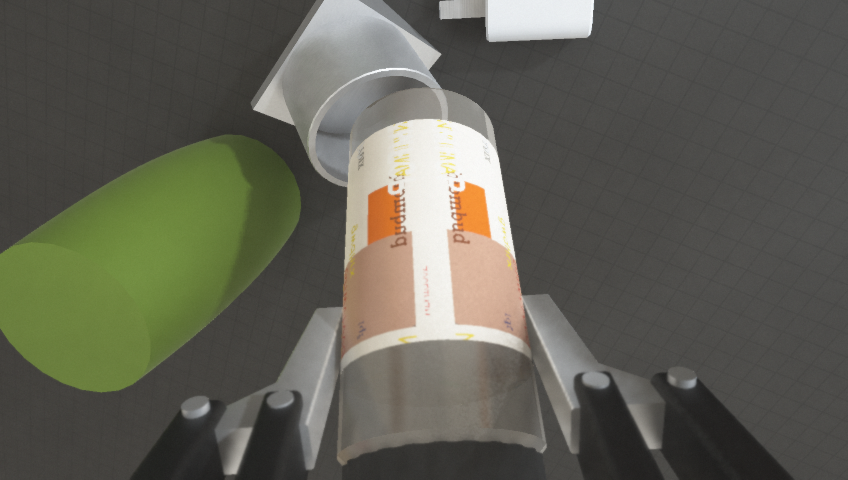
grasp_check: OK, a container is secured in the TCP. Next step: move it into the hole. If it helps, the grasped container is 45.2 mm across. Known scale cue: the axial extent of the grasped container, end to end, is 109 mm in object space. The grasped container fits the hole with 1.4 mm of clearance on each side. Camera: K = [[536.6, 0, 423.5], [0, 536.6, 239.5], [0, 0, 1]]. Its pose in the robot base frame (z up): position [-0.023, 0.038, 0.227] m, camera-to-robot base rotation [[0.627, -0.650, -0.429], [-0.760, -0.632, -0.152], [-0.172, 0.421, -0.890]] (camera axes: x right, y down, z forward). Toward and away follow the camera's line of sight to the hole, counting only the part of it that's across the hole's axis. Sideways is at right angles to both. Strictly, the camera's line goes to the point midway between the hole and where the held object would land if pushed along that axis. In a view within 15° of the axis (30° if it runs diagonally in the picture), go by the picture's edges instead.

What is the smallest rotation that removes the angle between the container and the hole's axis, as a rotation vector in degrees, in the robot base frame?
[13, 12, 11]
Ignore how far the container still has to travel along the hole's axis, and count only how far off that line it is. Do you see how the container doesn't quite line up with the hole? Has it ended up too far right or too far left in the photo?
It's ended up too far right.
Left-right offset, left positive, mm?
-10.9 mm
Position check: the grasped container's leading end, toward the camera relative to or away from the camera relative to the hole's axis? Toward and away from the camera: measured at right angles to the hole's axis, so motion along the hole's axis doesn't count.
toward
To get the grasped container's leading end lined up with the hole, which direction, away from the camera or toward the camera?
away
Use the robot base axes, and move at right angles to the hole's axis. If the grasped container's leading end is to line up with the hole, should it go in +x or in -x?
-x
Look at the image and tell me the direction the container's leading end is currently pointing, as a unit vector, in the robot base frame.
[0.27, 0.48, -0.84]
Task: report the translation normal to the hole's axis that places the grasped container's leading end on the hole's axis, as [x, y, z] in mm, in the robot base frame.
[-14.8, -3.8, -3.6]
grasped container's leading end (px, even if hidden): (421, 140)
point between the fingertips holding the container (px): (433, 317)
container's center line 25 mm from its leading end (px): (425, 202)
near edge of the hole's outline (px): (352, 88)
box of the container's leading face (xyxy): [356, 88, 486, 182]
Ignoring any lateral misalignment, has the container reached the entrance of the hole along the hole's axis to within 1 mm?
no
